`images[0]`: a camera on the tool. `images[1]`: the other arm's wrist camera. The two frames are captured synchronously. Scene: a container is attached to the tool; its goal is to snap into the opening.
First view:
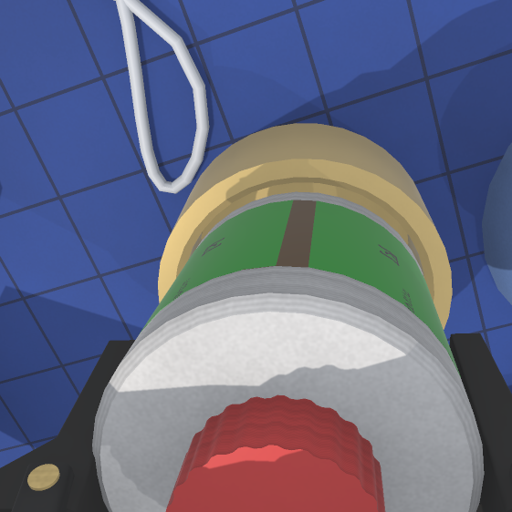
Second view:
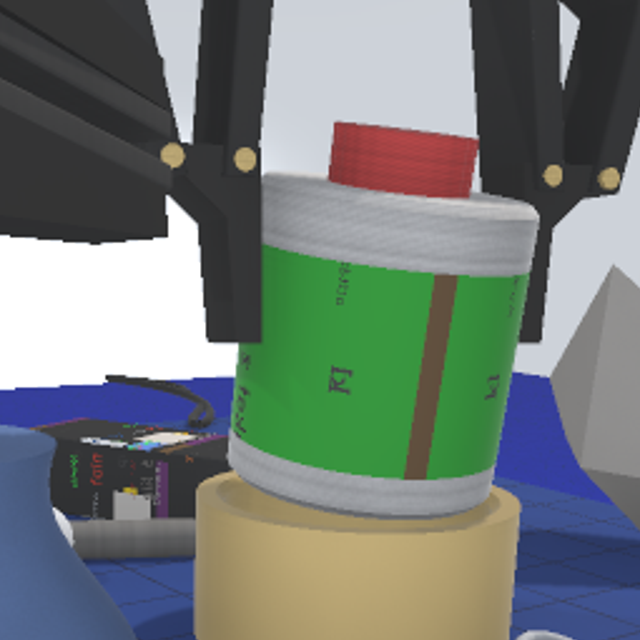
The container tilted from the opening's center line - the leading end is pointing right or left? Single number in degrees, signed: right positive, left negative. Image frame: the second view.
-4.8
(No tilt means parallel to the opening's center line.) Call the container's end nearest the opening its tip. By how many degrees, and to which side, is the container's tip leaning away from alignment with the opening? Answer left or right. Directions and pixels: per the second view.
4.8 degrees, left
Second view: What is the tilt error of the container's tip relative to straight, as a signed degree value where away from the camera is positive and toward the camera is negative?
+5.0°
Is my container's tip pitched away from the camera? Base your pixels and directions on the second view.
Yes.
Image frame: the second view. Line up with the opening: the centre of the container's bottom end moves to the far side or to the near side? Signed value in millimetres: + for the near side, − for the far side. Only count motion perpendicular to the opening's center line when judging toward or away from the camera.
0.4
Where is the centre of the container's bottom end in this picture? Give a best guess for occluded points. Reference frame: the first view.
[303, 308]
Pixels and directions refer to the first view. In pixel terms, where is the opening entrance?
[303, 300]
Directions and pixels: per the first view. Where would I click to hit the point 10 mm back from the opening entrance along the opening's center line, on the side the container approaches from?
[303, 320]
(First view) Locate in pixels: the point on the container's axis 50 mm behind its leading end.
[289, 422]
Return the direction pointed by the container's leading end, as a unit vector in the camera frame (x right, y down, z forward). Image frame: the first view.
[0.09, -0.33, 0.94]
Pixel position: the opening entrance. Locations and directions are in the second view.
[357, 494]
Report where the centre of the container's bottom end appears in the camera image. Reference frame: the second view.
[357, 478]
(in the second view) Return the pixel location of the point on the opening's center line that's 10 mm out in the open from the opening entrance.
[359, 452]
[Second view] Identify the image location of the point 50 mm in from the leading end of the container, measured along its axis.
[388, 262]
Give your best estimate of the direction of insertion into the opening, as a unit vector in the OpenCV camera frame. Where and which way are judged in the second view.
[-0.03, 0.96, 0.27]
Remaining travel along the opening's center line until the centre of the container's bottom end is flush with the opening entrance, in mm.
3.6 mm
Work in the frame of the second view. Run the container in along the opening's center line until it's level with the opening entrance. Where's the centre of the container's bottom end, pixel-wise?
[357, 493]
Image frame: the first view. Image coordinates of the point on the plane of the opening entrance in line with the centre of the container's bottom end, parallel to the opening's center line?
[303, 301]
